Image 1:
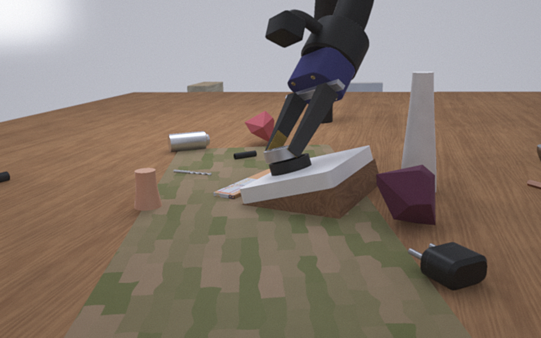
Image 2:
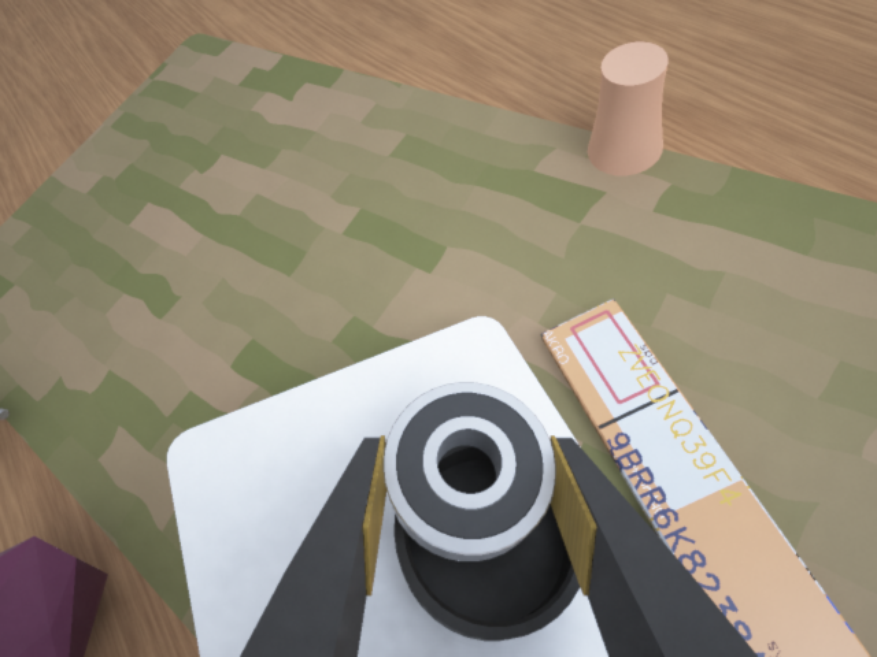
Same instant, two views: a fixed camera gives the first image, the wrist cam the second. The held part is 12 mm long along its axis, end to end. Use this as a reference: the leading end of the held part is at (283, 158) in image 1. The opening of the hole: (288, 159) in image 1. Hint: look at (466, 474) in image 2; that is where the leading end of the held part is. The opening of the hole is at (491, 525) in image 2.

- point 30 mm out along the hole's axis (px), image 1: (280, 131)
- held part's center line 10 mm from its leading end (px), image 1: (280, 149)
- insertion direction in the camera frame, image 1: [0.27, 0.95, 0.12]
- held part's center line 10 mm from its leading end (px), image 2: (468, 462)
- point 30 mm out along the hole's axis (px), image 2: (507, 489)
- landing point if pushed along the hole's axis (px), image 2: (465, 478)
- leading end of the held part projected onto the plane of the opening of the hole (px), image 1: (284, 161)

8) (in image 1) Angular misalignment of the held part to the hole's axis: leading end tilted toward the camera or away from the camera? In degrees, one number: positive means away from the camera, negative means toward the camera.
-1

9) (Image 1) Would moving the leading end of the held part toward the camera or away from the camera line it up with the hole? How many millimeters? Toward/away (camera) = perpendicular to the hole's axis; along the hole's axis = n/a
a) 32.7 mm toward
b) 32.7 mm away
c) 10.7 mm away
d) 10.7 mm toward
c

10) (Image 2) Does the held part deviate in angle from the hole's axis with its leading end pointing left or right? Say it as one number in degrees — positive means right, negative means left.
0
